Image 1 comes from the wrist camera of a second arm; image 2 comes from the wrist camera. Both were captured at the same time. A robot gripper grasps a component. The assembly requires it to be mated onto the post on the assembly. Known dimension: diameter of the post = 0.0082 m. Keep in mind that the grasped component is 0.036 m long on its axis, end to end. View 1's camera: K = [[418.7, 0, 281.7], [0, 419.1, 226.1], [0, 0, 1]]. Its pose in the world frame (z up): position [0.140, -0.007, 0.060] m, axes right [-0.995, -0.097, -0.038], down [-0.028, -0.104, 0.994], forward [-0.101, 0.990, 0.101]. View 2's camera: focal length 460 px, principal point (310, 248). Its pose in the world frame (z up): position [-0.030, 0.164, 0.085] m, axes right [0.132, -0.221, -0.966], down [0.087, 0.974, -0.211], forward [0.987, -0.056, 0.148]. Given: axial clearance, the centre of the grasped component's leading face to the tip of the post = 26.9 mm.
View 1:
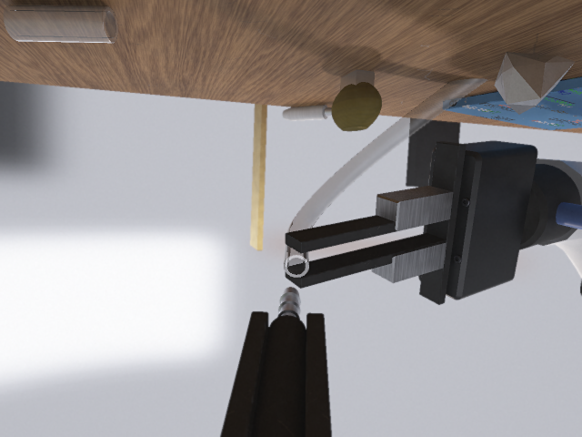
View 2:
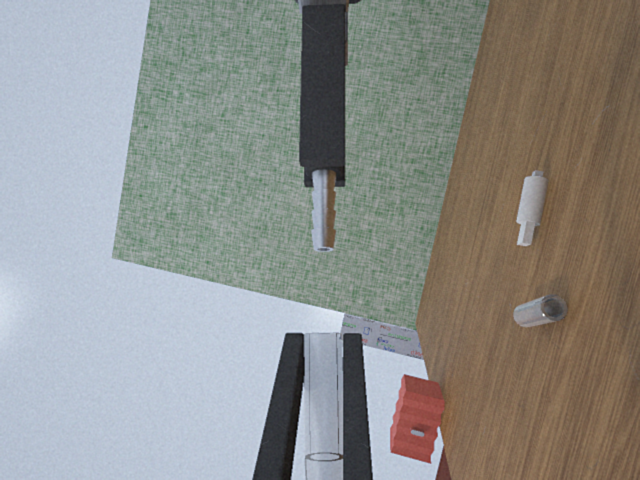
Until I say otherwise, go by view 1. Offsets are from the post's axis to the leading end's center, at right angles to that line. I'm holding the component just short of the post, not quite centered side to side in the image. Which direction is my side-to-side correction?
Leftward.
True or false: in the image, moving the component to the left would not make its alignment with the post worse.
True
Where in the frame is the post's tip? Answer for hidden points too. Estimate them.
(290, 294)
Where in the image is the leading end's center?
(296, 266)
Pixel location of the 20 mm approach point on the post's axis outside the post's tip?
(292, 272)
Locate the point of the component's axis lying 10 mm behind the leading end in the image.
(296, 257)
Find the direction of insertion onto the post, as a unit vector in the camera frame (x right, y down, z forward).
[-0.06, 0.32, -0.95]
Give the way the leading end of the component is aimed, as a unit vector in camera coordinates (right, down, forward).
[-0.04, 0.34, -0.94]
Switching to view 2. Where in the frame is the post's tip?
(323, 249)
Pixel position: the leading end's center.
(323, 333)
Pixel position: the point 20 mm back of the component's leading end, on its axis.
(323, 401)
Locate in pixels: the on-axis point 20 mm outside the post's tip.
(323, 311)
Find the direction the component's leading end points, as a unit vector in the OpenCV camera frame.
[-0.01, -0.98, 0.22]
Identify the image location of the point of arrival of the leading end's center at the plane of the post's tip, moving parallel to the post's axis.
(323, 248)
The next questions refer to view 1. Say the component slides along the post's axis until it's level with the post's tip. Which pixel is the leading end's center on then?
(294, 294)
